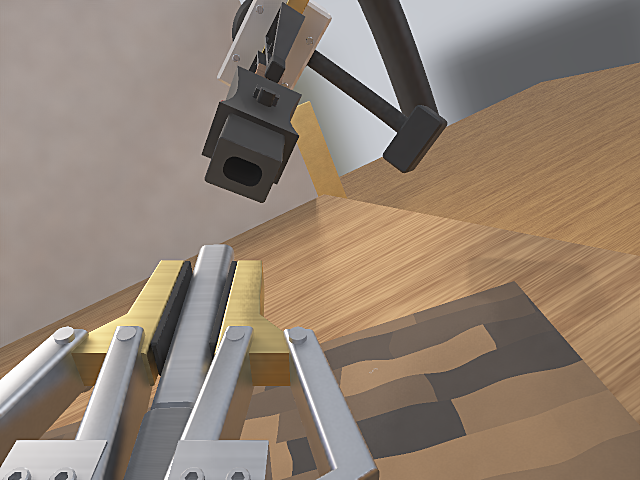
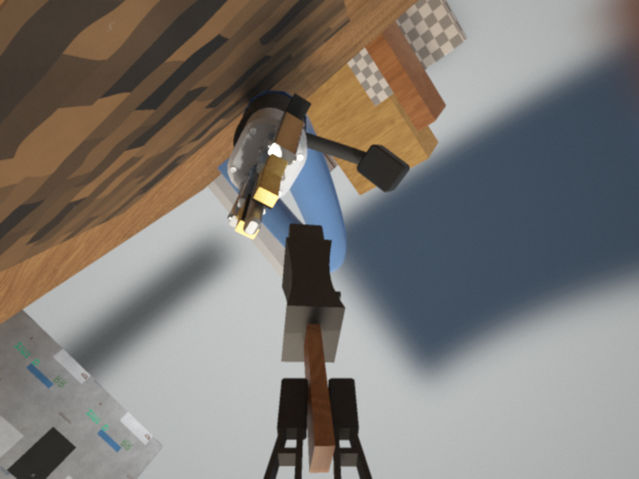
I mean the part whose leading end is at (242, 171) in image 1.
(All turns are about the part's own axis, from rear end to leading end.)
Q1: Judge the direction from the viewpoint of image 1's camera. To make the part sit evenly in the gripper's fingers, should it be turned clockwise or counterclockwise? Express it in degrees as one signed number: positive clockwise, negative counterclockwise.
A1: 6
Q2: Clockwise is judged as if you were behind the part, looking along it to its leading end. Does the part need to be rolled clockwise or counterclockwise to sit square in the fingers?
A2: counterclockwise
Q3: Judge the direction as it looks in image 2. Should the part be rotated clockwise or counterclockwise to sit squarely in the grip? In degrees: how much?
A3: counterclockwise, 6°
